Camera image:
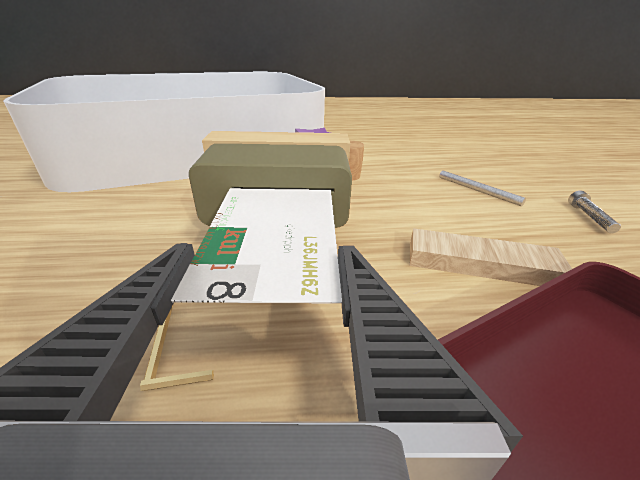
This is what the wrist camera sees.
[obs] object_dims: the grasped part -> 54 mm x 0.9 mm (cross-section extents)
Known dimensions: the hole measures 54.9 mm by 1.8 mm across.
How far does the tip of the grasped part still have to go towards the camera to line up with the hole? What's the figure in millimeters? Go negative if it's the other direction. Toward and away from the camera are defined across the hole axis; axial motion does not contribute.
0
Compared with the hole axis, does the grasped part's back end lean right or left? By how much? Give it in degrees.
0°
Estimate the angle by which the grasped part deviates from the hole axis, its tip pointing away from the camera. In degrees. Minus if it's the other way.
0
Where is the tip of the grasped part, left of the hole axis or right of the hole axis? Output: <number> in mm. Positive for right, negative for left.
-1
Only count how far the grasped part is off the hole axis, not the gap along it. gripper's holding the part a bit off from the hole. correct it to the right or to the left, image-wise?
to the right
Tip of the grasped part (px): (280, 189)
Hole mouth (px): (283, 189)
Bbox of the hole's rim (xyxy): [232, 187, 333, 192]
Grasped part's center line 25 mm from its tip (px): (275, 211)
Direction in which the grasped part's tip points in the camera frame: [-0.01, -0.56, 0.83]
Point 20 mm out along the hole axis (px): (279, 206)
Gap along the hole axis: 0 mm
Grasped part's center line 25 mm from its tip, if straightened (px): (275, 211)
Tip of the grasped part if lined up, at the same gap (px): (283, 189)
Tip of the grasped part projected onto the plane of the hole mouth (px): (280, 189)
